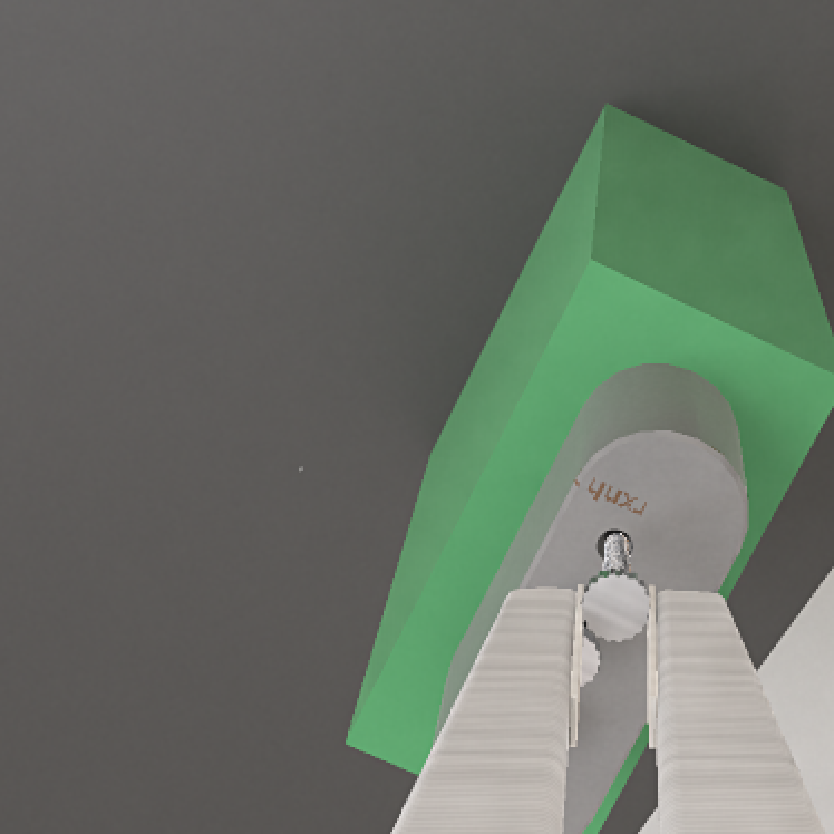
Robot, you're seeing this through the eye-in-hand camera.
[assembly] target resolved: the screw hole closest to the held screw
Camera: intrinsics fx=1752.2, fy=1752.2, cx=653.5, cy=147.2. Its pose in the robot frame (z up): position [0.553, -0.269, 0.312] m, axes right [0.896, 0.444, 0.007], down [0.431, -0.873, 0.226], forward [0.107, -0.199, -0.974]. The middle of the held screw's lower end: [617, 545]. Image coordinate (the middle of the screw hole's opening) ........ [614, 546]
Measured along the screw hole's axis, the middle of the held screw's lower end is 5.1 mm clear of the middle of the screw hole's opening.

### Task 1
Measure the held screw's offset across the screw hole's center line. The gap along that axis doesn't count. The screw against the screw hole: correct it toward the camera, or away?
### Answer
away
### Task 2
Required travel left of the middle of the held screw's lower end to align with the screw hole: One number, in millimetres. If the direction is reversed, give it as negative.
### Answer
0.3
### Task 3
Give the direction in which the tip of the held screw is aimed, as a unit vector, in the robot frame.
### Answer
[0.06, -0.14, -0.99]
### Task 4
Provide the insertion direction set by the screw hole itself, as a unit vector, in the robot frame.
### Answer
[0.00, 0.00, -1.00]
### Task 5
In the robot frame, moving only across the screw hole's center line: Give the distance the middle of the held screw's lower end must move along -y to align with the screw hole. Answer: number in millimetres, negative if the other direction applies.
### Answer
2.5
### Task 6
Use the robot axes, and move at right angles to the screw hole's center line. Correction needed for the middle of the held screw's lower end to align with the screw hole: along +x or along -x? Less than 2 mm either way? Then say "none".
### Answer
none
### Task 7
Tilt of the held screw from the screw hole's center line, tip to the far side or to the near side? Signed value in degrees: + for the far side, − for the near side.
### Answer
8
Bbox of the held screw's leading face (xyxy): [604, 532, 630, 558]
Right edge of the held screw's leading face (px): [630, 545]
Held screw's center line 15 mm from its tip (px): [616, 588]
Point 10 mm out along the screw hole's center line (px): [613, 586]
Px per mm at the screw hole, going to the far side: 7.8
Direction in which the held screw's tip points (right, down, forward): [-0.01, -0.08, 1.00]
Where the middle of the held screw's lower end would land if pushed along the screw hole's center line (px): [618, 526]
